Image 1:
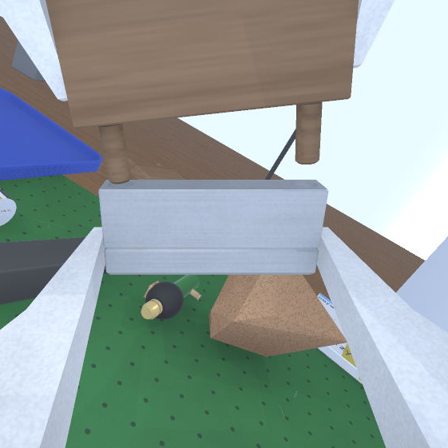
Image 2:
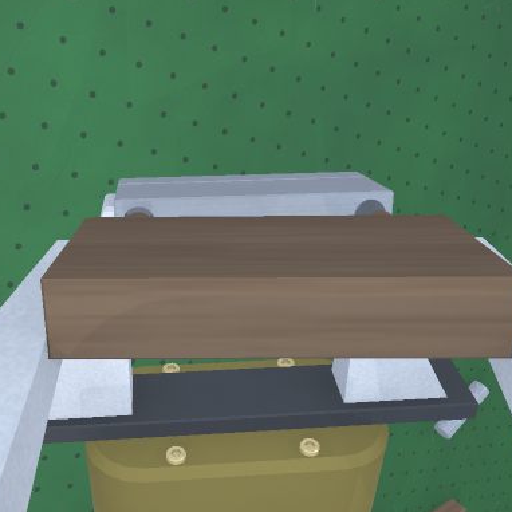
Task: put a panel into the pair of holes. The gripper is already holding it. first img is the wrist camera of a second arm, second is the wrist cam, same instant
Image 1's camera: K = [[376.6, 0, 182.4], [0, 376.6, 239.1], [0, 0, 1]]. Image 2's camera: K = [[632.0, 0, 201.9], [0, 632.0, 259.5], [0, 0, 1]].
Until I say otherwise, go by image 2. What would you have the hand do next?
Swing the panel's rear end 6 degrees right, pivoting on its leading end. Then guide it straight in.

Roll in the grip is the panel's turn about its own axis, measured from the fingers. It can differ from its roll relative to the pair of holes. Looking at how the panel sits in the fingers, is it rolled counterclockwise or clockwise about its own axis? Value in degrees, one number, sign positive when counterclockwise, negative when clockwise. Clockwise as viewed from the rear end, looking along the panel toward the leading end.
0
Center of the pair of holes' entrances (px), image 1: (212, 184)
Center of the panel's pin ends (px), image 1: (212, 171)
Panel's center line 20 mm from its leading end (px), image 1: (206, 84)
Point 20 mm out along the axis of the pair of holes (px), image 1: (215, 99)
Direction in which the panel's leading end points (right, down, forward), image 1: [0.10, 0.90, 0.42]
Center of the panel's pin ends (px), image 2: (258, 224)
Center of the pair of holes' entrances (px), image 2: (255, 218)
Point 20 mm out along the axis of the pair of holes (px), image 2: (274, 247)
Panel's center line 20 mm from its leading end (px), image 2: (265, 257)
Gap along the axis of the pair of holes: 3.2 mm
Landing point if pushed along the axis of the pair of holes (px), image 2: (255, 220)
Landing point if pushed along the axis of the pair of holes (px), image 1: (212, 184)
